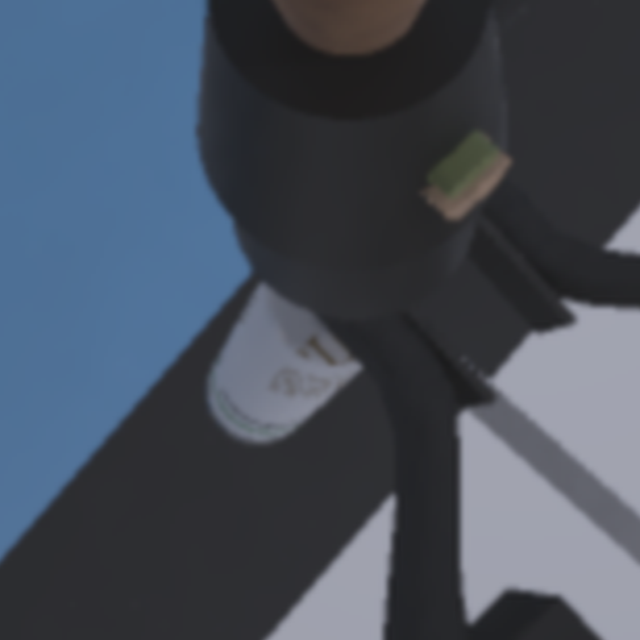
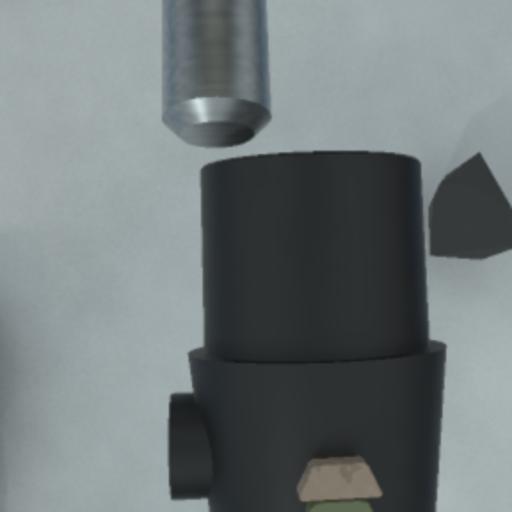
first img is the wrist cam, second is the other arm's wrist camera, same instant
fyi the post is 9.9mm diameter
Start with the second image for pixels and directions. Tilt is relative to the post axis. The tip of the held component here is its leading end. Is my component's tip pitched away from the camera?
No.

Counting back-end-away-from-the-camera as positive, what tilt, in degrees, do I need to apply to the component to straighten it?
-12 degrees

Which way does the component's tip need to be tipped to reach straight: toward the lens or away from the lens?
Away from the lens, by 12°.

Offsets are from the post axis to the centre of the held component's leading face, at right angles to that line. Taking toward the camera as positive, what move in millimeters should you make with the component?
3 mm

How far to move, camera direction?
3 mm toward the camera.

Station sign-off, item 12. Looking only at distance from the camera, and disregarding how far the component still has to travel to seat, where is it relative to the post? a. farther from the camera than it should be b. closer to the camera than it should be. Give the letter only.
a

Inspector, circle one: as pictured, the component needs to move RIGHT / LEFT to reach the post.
Left

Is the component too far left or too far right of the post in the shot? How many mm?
Right, 8 mm
